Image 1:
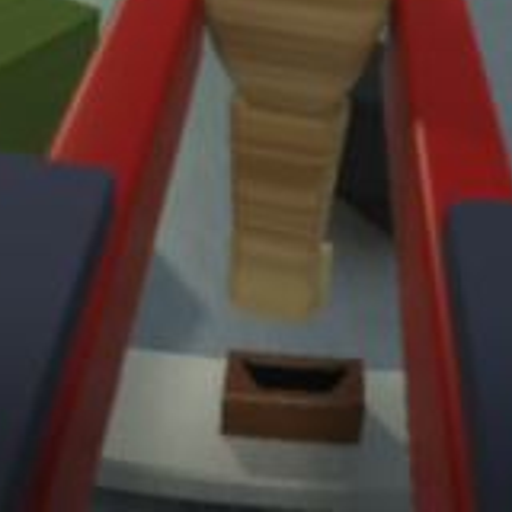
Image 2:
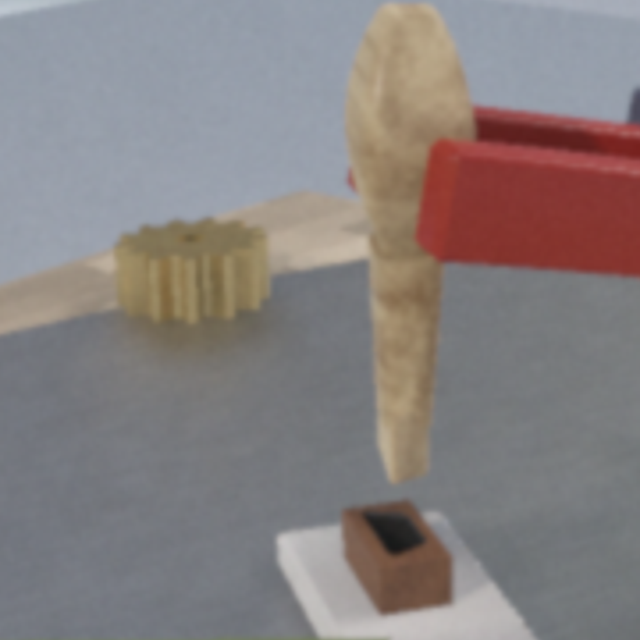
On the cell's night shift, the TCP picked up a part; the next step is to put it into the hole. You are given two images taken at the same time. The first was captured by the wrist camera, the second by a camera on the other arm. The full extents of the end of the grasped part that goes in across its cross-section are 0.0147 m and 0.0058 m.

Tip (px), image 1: (271, 305)
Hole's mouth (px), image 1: (295, 376)
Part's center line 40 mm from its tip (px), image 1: (294, 51)
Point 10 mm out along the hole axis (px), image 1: (300, 326)
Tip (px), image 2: (403, 462)
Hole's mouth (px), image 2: (396, 530)
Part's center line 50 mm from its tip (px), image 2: (407, 127)
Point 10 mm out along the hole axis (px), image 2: (396, 471)
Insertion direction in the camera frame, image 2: [-0.03, 0.85, 0.53]
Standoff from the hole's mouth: 13 mm
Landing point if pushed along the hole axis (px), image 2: (403, 543)
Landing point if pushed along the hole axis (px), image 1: (265, 373)
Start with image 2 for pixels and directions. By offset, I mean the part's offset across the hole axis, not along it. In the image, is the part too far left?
No
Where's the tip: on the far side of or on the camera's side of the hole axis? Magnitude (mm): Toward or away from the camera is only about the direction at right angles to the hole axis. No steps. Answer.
Camera's side, 4 mm
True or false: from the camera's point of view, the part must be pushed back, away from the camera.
True
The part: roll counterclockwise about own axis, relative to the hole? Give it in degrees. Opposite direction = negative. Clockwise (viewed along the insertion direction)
-10
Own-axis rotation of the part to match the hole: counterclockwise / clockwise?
Counterclockwise
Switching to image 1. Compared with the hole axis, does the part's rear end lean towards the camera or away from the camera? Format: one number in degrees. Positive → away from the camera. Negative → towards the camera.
0
